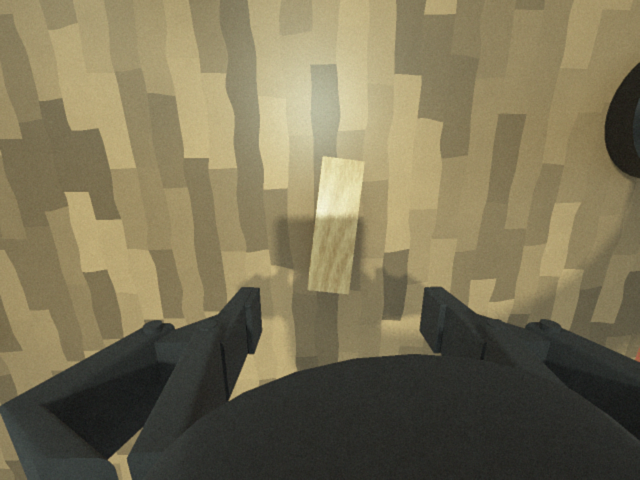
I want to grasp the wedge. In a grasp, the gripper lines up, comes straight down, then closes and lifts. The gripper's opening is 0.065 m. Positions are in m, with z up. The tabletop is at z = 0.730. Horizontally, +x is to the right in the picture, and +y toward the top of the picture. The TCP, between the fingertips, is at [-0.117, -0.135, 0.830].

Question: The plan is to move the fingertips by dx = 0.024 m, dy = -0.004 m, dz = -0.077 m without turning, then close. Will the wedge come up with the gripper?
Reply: No

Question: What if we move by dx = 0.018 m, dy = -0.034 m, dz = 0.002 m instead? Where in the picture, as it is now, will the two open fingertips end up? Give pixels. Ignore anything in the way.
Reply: [306, 381] and [455, 381]

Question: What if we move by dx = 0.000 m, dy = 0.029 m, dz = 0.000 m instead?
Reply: [256, 241] and [429, 241]

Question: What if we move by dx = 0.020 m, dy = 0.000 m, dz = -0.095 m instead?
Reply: [314, 244] and [398, 244]

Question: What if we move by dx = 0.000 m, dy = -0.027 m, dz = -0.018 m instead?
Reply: [272, 339] and [401, 338]
